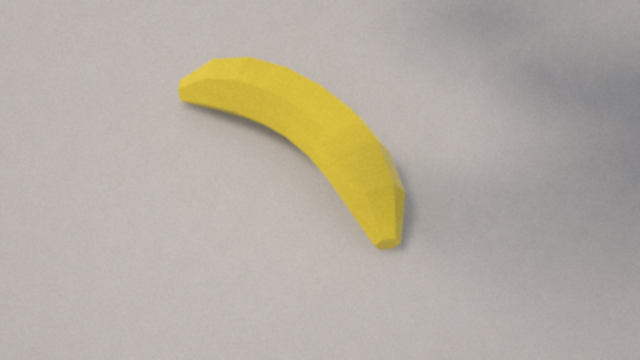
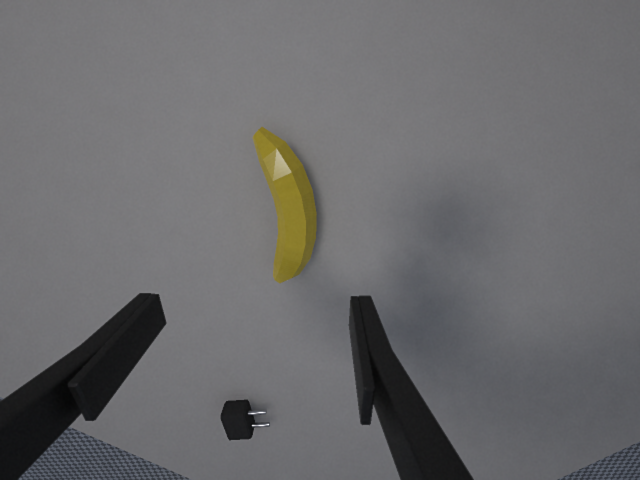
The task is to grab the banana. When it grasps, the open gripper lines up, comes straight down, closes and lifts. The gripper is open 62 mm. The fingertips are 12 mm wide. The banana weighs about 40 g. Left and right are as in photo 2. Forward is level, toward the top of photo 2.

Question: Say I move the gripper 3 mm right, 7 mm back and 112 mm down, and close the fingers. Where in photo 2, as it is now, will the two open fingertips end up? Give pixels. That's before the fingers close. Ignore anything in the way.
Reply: [251, 216] and [339, 216]

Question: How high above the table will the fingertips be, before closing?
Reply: 9 mm

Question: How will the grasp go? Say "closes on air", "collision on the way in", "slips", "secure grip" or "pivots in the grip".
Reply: secure grip
